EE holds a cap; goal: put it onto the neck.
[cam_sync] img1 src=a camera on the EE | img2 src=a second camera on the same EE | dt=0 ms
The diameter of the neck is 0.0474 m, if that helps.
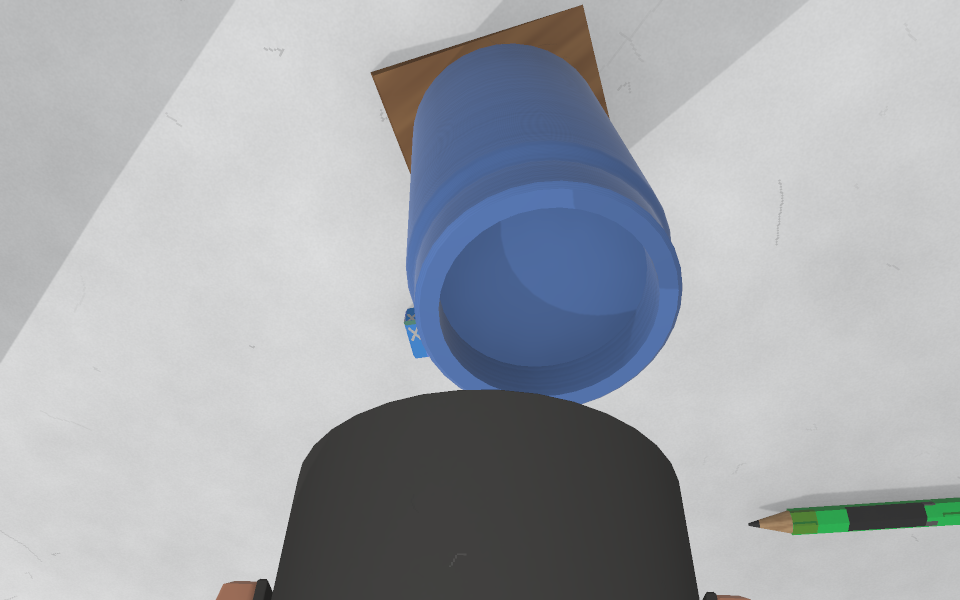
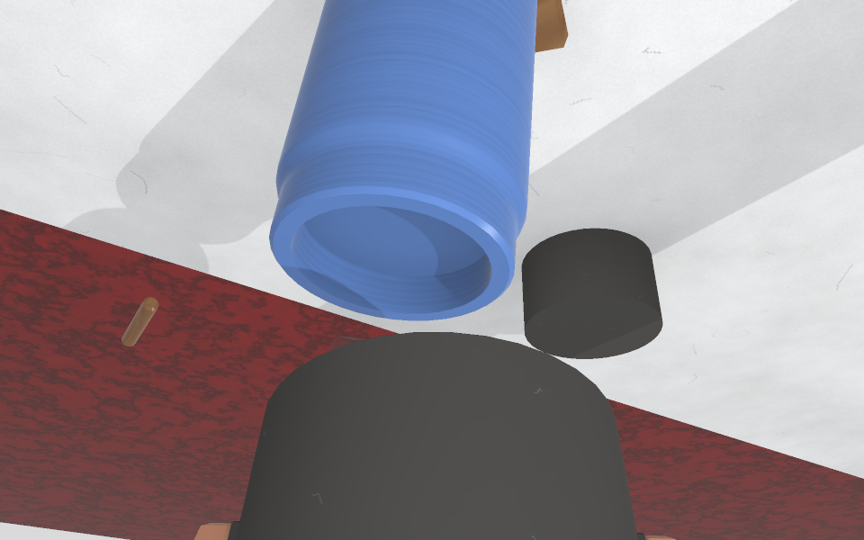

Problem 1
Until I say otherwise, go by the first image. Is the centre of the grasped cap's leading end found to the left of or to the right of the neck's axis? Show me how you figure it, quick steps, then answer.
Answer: Leading end at (487, 505), neck at (549, 308)
Gap along the axis ≈ 36.1 mm
Pushed straight on, it lands at (474, 355)
Its miss has a component of 81.1 px to the left
Scale that way ≈ 5.63 px/mm
Offset = 81.1 / 5.63 = 14.4 mm
Answer: left
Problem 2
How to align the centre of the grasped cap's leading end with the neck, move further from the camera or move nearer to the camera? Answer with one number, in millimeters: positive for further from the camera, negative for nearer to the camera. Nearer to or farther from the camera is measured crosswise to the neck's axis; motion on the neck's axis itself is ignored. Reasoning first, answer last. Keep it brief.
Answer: The first image: leading end at (487, 505), neck at (549, 308)
The second image: leading end at (439, 441), neck at (391, 266)
Let g be the gap along the axis, d the offset away from the first image's camera, and s the offset to the right in the first image
s ≈ -14.4 mm
In the first image it looks 24.8 mm out along the axis: 0.55 g + 0.83 d + 0.08 s = 24.8
In the second image it looks 25.3 mm out along the axis: 0.86 g - 0.49 d + 0.15 s = 25.3
Solving: g = 36.1 mm, d = 7.3 mm
Answer: -7.3
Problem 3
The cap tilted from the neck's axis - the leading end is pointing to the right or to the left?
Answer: right
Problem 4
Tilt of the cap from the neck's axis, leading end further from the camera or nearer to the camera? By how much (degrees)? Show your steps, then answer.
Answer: Leading end at (487, 505)
10 mm back along its center line: (486, 573)
If it were straight, that would be at (492, 562)
The difference has a component of 11.4 px further from the camera
At about 5.13 px/mm, that's 11.4 / 5.13 = 2.2 mm
Its tail end leans asin(2.2 / 10) = 13° that way, so its leading end points nearer to the camera
Answer: 13° nearer
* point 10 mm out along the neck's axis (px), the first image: (557, 341)
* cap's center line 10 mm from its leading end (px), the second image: (437, 503)
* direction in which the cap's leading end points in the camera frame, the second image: [0.03, -0.71, 0.70]
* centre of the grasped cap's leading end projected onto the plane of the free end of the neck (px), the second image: (460, 244)
